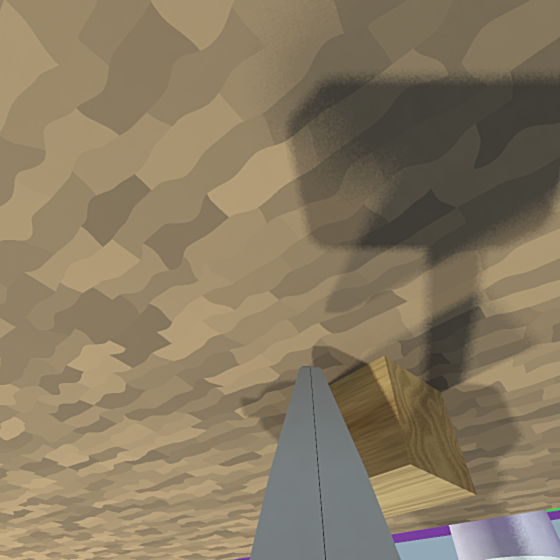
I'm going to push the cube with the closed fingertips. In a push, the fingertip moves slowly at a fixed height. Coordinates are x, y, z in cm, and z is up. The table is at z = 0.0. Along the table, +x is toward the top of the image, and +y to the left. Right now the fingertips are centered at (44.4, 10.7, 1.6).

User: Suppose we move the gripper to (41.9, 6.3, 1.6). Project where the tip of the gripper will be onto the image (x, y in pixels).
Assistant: (421, 407)

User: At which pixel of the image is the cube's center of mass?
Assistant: (384, 439)

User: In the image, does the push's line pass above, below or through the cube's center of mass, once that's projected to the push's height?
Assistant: Above it

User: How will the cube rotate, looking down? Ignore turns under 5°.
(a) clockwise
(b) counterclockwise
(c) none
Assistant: a

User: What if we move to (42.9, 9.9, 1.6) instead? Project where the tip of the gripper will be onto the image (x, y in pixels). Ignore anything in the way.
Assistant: (328, 393)

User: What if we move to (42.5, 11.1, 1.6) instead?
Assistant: (295, 398)

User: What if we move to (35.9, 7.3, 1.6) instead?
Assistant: (367, 467)

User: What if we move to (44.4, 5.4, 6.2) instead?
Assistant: (539, 540)

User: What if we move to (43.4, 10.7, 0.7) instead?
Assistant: (307, 365)
